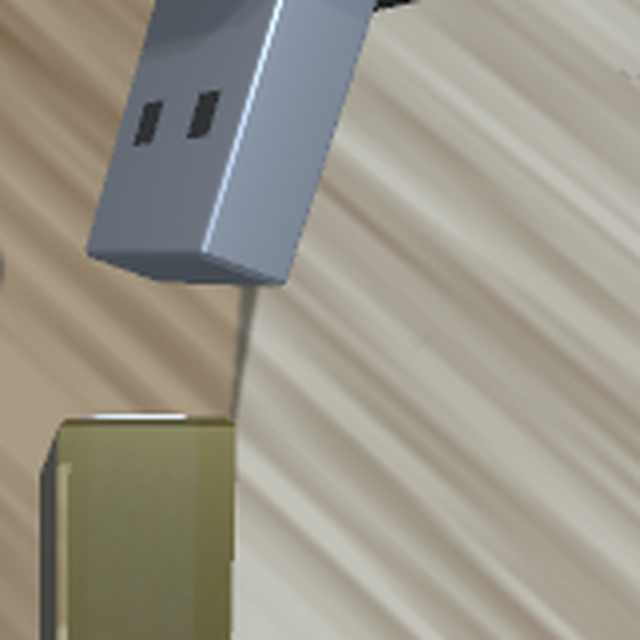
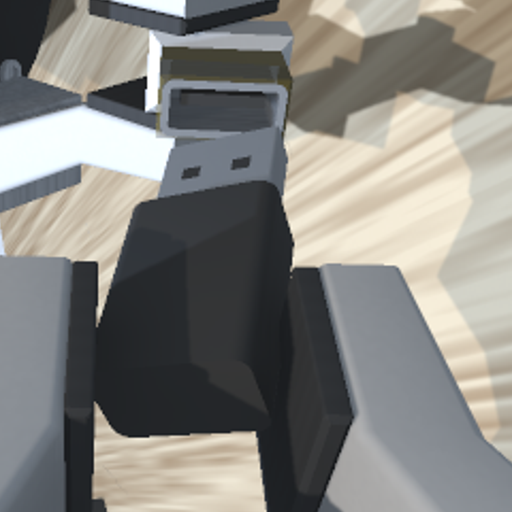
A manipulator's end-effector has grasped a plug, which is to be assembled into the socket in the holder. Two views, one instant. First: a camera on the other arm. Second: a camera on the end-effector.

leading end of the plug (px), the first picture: (178, 271)
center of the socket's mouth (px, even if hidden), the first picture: (128, 442)
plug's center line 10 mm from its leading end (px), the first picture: (250, 30)
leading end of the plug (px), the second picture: (228, 152)
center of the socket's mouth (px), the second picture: (222, 110)
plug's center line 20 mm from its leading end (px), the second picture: (202, 280)
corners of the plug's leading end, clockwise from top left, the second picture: (169, 146), (279, 123), (288, 159), (182, 179)
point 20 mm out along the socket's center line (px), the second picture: (232, 177)
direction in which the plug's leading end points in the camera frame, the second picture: [0.23, -0.75, 0.62]
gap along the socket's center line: 7.5 mm
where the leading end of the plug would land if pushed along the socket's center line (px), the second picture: (225, 129)
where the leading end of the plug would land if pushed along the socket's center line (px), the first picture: (174, 444)

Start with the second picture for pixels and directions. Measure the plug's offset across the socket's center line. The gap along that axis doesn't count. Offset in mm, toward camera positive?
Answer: -2.2 mm

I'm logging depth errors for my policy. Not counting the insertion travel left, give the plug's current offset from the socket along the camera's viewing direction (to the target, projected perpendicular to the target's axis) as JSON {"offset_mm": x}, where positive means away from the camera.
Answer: {"offset_mm": 2.2}

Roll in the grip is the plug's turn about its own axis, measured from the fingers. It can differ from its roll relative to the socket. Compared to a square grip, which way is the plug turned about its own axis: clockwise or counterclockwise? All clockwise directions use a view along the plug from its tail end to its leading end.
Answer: counterclockwise

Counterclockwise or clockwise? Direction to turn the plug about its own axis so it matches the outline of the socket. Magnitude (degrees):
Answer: clockwise, 22°

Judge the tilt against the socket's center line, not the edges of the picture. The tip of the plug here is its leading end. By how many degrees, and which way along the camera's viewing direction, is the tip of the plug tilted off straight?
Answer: 13° toward the camera

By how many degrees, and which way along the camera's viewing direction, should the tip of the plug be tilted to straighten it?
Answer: 13° away from the camera

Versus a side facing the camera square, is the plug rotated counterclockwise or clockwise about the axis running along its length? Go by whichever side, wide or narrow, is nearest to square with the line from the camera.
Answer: counterclockwise

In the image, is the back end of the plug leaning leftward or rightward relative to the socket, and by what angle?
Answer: Leftward, 12°

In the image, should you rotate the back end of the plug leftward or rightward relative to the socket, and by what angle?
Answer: Rightward, 12°

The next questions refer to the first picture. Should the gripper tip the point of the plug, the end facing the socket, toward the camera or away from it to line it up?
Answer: Toward the camera

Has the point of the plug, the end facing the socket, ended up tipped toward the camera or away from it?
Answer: Away from it
